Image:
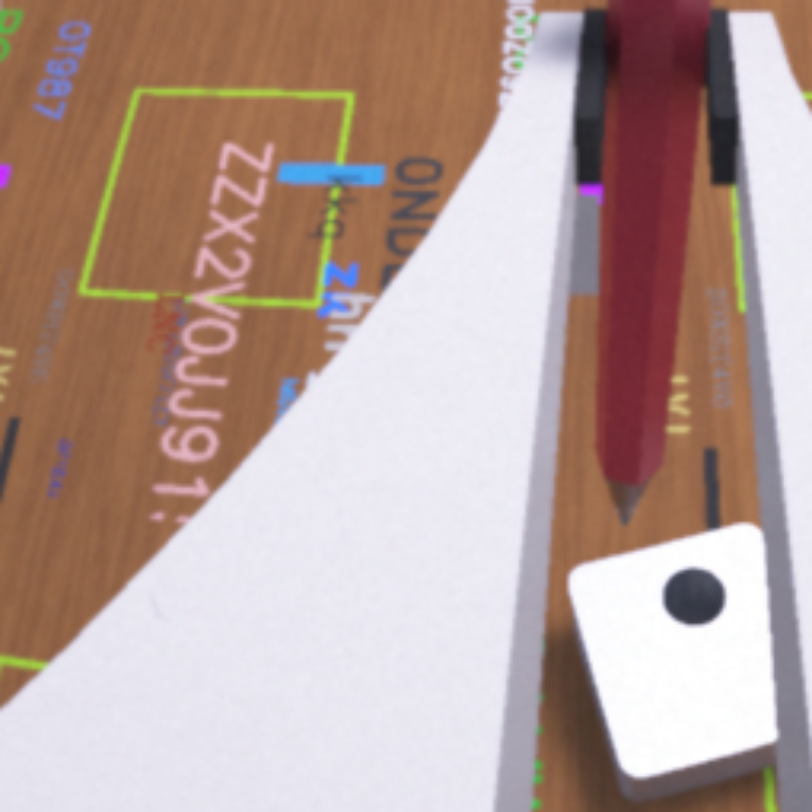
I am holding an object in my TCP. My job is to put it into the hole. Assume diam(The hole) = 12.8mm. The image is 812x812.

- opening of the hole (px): (694, 596)
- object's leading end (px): (624, 522)
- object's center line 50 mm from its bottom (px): (635, 363)
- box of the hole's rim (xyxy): [660, 566, 728, 627]
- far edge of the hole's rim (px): (695, 565)
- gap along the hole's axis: 34.7 mm
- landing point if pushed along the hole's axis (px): (624, 592)
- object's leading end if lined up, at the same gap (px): (703, 527)
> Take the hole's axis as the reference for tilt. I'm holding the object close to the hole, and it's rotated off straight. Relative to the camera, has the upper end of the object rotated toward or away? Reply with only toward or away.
away
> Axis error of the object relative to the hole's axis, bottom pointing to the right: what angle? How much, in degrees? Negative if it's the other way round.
-1
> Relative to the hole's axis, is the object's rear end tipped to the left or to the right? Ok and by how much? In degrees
right, 1 degree
